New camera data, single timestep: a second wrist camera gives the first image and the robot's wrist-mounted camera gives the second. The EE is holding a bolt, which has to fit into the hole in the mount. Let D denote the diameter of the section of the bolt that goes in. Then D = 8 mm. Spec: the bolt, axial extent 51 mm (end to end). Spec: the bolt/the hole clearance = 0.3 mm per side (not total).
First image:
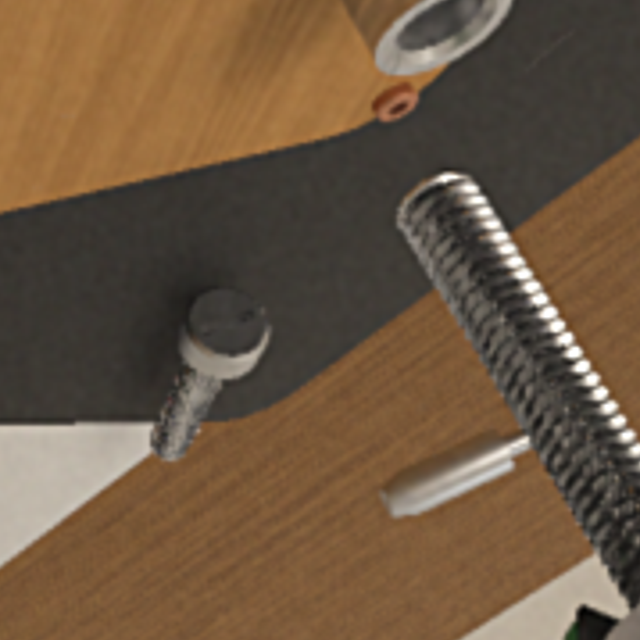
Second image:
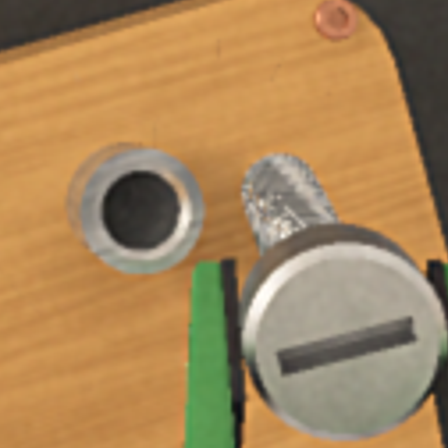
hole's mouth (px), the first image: x=444, y=28
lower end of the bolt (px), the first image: x=434, y=200
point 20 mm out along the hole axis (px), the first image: x=554, y=217
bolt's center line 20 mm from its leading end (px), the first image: x=538, y=369
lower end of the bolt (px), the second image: x=279, y=189
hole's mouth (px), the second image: x=142, y=211
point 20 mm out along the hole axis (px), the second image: x=179, y=231
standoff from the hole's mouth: 9.8 mm
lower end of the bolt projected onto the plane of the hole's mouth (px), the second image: x=256, y=182
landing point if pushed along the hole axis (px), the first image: x=386, y=113
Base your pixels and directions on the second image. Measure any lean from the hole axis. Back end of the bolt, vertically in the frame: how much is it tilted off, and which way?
8°, down
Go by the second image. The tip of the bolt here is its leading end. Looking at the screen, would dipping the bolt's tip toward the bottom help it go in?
Yes
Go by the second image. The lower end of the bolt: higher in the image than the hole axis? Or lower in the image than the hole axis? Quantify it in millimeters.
3.0 mm higher
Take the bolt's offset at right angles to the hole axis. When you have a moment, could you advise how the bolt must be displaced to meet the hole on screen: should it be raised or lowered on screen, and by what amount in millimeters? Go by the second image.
Lowered, 3.0 mm
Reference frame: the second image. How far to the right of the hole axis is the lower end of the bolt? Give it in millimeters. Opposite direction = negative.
12.4
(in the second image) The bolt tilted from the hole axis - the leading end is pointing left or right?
right
